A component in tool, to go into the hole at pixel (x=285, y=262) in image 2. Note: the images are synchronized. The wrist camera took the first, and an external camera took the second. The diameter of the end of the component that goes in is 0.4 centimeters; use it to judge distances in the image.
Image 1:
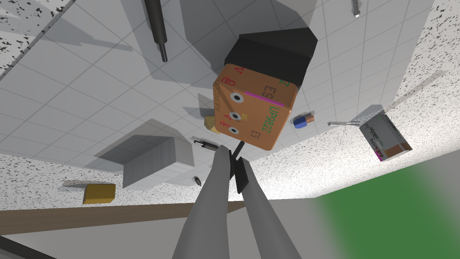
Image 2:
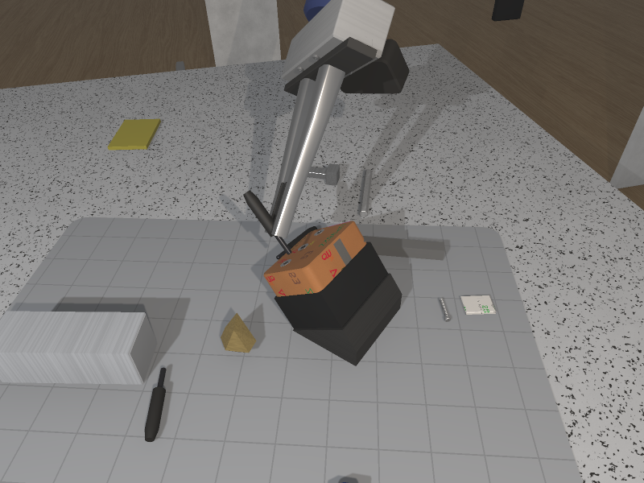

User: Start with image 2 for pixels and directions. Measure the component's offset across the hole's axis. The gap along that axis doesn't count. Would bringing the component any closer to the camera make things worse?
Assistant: Yes
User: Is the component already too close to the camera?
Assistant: Yes
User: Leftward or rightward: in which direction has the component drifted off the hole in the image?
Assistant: Rightward
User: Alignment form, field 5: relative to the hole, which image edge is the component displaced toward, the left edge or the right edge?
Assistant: Right edge
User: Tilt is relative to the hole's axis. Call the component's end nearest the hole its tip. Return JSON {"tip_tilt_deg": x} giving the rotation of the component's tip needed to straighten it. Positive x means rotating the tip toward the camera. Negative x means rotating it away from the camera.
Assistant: {"tip_tilt_deg": -6}
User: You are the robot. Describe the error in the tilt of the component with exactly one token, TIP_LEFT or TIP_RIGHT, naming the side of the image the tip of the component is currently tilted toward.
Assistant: TIP_RIGHT
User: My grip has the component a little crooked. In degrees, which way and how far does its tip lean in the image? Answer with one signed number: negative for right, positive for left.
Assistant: -4°
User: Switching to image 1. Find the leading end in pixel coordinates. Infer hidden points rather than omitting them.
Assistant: [243, 141]
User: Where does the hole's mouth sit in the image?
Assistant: [233, 130]
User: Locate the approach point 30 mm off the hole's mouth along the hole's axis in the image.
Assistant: [219, 160]
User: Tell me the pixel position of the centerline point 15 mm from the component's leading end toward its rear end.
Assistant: [234, 156]
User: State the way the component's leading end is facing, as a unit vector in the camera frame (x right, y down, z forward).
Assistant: [0.50, -0.73, 0.47]
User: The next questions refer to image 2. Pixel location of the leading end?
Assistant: [290, 253]
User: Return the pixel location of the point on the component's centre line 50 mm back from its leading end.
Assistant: [249, 197]
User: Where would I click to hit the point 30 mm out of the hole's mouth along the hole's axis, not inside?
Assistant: [264, 229]
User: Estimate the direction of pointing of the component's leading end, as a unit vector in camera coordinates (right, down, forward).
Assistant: [0.56, 0.81, 0.18]
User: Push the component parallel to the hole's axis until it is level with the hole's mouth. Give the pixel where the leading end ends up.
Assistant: [294, 261]
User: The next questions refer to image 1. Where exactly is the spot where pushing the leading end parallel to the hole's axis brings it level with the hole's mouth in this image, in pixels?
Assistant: [245, 135]
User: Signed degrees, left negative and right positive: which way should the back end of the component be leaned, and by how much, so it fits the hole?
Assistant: +7°
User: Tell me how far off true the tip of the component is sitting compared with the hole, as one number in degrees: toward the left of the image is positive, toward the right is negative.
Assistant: -7°
